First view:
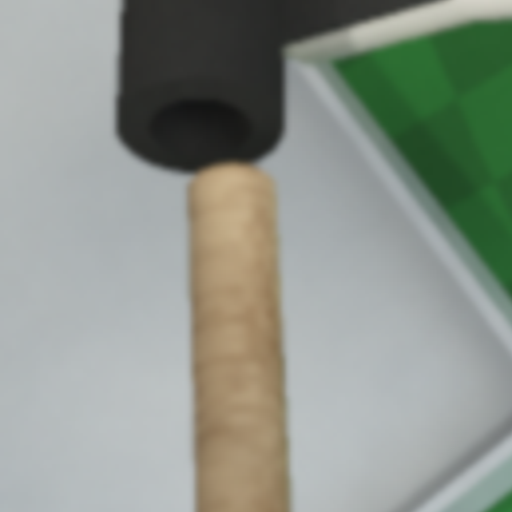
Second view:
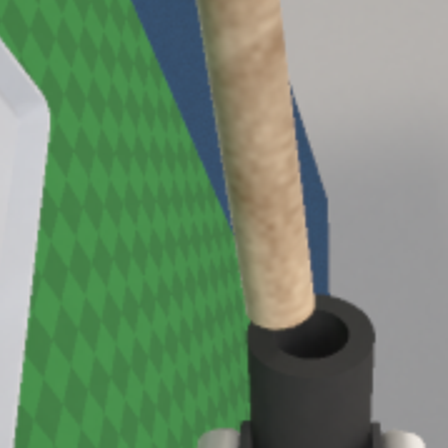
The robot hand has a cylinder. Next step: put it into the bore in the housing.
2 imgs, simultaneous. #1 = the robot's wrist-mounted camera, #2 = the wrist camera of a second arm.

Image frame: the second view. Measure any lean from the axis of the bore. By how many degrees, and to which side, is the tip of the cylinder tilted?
5° to the right

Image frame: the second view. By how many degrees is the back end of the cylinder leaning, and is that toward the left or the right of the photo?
5°, toward the left.

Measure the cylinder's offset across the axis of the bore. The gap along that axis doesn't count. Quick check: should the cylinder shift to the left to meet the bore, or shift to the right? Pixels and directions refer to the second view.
It should shift to the right.

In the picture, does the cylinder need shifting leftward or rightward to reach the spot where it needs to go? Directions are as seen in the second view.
It needs shifting rightward.

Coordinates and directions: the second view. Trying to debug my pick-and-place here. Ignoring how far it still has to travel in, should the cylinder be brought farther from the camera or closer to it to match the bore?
Farther

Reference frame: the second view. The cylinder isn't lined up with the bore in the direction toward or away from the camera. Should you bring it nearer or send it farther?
Farther
